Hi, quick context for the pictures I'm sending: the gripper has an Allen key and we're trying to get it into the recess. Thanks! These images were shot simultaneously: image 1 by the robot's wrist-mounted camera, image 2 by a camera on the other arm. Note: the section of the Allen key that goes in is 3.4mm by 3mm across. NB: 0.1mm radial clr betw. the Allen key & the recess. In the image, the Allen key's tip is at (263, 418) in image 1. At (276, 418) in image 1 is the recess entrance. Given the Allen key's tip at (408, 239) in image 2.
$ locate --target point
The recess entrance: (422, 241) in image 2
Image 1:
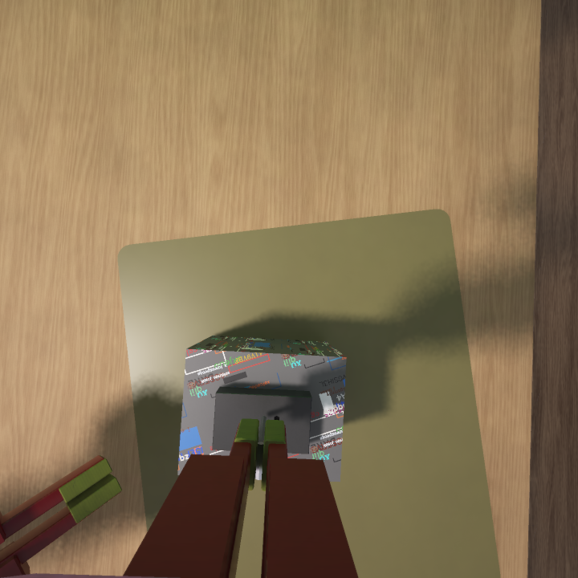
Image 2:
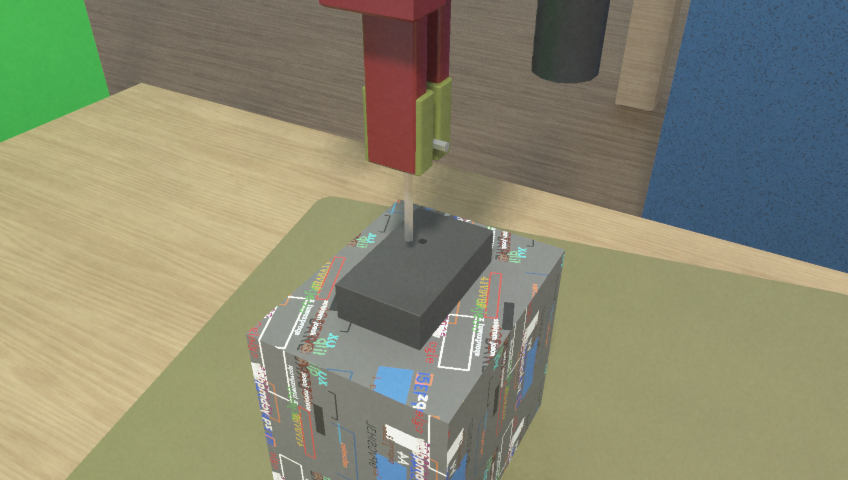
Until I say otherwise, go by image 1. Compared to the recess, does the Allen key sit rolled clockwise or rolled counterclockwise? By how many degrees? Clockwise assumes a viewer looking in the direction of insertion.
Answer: Unclear from this view: somewhere between 6° clockwise and 31° counterclockwise. A closer look or another angle would help.
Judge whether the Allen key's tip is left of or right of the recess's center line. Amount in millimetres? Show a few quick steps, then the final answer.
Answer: Tip at (263, 418), recess at (276, 418)
Gap along the axis ≈ 4.9 mm
Pushed straight in, it lands at (264, 415)
Its miss has a component of 12.9 px left
Scale that way ≈ 1.69 px/mm
Offset = 12.9 / 1.69 = 7.6 mm
Answer: Left, 7.6 mm
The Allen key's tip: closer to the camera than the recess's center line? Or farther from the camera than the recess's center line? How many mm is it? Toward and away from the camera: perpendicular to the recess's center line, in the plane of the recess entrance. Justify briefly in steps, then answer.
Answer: Image 1: tip at (263, 418), recess at (276, 418)
Image 2: tip at (408, 239), recess at (422, 241)
Let g be the gap along the axis, d the offset away from image 1's camera, and s the offset to the right in image 1
s ≈ -7.6 mm
In image 1 it looks -0.3 mm out along the axis: 0.3 g + 0.95 d + 0.05 s = -0.3
In image 2 it looks 0.6 mm out along the axis: 0.82 g - 0.28 d + 0.5 s = 0.6
Solving: g = 4.9 mm, d = -1.5 mm
Answer: Closer, 1.5 mm
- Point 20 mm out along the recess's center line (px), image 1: (276, 430)
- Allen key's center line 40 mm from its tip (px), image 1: (260, 446)
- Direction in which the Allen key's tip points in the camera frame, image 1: [-0.04, 0.04, 1.00]
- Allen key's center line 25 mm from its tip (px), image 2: (408, 179)
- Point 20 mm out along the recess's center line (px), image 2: (423, 195)
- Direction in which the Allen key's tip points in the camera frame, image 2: [-0.01, 0.82, 0.57]
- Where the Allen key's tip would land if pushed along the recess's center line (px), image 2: (408, 250)
